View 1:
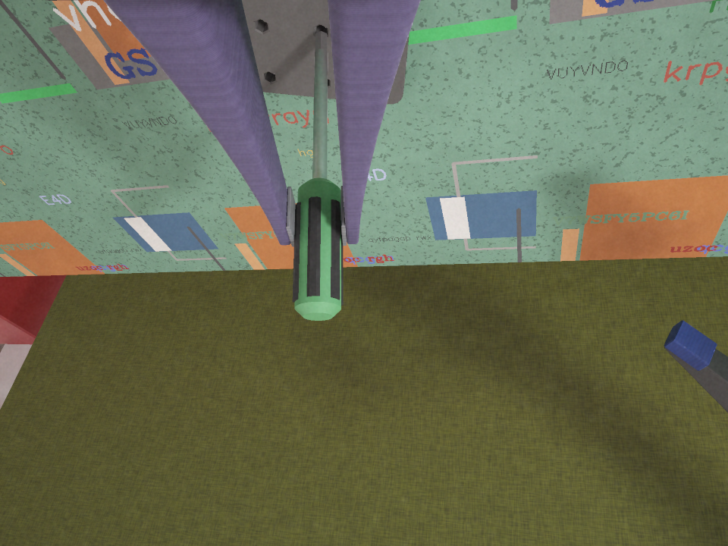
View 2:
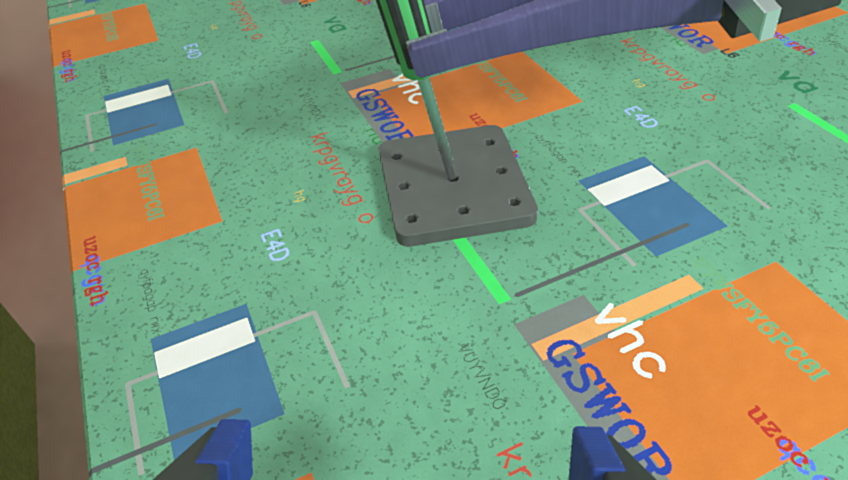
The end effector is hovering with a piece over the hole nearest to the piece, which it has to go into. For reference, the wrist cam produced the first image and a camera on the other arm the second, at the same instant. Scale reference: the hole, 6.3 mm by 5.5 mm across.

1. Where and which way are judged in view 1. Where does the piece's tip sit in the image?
(321, 35)
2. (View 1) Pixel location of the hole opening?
(320, 32)
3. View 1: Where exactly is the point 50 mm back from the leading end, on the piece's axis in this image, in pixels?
(320, 133)
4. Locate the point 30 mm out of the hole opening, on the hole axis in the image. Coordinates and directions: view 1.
(307, 77)
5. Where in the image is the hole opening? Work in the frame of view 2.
(452, 177)
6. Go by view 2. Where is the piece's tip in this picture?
(452, 175)
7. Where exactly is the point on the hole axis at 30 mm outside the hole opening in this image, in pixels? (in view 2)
(451, 132)
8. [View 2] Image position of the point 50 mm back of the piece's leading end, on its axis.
(432, 109)
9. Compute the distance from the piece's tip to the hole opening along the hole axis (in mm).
2 mm
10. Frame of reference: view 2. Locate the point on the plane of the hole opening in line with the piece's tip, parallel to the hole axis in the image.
(452, 178)
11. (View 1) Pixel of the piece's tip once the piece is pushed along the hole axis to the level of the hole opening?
(322, 32)
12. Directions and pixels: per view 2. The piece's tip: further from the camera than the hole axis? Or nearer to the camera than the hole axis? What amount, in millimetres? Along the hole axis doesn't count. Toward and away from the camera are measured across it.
nearer, 1 mm
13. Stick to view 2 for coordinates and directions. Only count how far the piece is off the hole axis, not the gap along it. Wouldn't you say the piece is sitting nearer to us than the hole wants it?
Yes
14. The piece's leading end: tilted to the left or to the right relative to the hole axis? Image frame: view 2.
right
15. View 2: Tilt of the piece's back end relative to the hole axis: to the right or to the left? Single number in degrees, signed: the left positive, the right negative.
10
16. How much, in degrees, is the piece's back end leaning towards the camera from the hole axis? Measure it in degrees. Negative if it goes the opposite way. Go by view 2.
11
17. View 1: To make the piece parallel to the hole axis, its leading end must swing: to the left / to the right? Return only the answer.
right
